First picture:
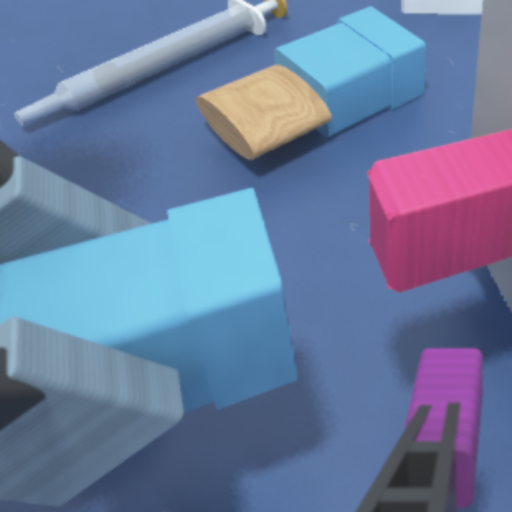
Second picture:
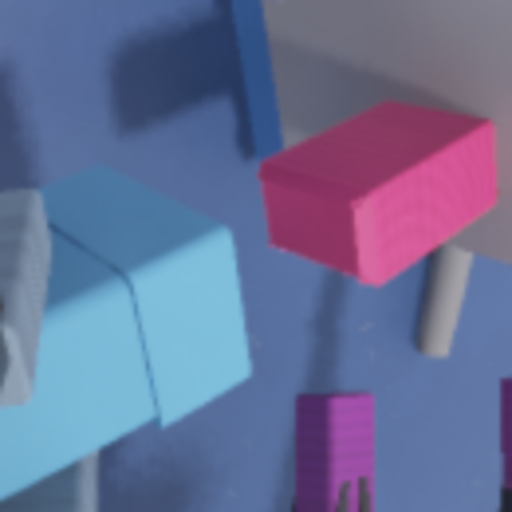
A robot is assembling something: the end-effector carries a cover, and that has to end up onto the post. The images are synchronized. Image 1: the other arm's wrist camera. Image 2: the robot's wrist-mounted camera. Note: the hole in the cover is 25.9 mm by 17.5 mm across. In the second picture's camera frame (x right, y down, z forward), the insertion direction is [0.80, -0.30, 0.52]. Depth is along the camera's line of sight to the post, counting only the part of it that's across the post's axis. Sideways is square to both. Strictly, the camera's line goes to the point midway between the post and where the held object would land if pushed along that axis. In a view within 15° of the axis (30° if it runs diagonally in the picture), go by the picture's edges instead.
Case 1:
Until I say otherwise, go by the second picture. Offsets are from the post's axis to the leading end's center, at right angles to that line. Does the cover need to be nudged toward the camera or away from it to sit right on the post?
Toward it
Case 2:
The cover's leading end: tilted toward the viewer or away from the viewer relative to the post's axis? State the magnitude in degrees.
toward, 2 degrees
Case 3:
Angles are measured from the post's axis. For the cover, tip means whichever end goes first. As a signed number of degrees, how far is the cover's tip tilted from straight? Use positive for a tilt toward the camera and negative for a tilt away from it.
+2°
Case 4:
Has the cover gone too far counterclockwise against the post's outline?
No
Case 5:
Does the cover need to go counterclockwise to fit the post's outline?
Yes
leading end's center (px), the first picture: [276, 284]
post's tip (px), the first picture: [378, 230]
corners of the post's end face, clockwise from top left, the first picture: [367, 168], [388, 216], [388, 291], [368, 242]
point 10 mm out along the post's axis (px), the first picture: [329, 244]
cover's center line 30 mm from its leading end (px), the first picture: [107, 338]
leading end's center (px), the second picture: [170, 265]
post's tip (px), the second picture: [309, 226]
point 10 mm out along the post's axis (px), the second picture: [261, 253]
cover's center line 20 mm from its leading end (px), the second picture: [54, 322]
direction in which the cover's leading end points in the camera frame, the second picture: [0.81, -0.31, 0.50]
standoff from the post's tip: 20.8 mm
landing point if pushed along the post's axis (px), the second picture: [273, 212]
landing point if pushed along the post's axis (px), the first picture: [377, 255]
